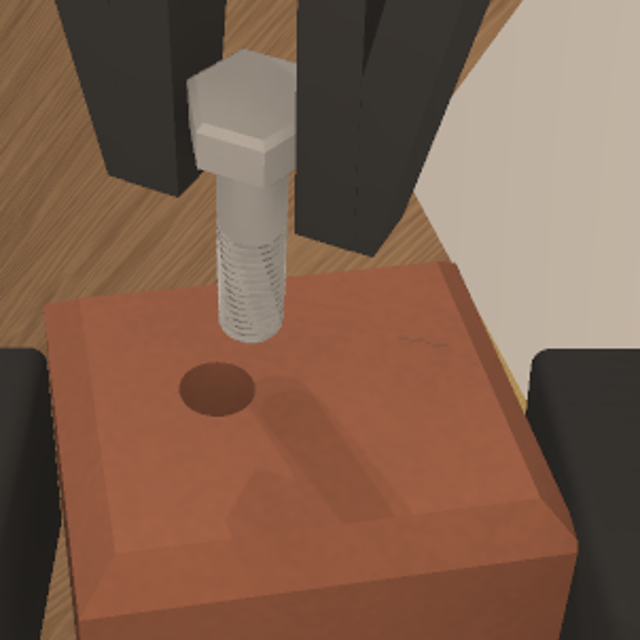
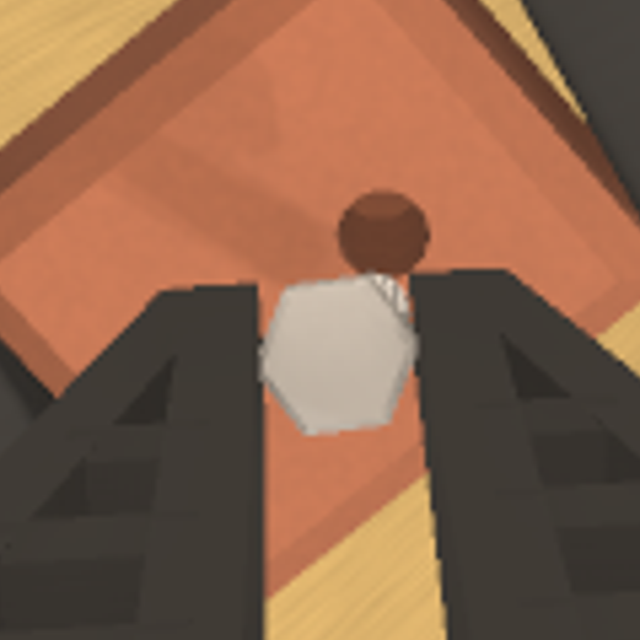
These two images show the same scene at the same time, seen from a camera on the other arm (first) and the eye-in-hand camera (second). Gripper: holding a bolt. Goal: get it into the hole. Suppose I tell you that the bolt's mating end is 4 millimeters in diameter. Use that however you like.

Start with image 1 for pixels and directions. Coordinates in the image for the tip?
[251, 317]
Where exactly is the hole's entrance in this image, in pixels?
[217, 388]
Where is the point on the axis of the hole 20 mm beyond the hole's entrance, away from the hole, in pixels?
[221, 114]
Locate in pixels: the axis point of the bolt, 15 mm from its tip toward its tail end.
[252, 151]
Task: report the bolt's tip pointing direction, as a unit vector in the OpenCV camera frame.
[0.00, 0.61, 0.79]
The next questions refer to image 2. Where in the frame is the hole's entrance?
[383, 235]
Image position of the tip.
[371, 312]
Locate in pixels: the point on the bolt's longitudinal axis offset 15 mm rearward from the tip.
[343, 347]
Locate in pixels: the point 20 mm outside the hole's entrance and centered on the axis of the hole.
[390, 362]
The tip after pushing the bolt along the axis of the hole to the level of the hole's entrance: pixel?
[370, 288]
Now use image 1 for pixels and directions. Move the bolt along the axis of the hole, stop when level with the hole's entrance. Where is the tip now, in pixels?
[249, 365]
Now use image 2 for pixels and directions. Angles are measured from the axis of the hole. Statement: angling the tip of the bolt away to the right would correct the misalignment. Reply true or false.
false
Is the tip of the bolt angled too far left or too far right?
Too far right
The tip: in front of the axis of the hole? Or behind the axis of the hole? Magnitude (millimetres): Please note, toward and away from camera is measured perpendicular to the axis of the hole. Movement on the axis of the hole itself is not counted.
Behind, 2.8 mm
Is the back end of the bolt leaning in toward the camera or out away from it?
toward
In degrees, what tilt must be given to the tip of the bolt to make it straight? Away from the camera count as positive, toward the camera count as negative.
-11.9°
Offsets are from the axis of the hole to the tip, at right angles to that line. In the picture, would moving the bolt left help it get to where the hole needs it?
No
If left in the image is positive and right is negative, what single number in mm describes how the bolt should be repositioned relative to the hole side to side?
-0.8 mm
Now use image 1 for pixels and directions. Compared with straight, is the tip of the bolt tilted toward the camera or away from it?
The tip is tilted 12.7° away from the camera.
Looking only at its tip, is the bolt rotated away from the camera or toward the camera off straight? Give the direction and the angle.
Away from the camera, 12.7°
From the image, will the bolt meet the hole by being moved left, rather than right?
Yes
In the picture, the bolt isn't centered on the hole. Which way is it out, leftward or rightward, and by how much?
Rightward, 1.9 mm
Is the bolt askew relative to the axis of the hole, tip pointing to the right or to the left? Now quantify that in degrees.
Right, 1.1°
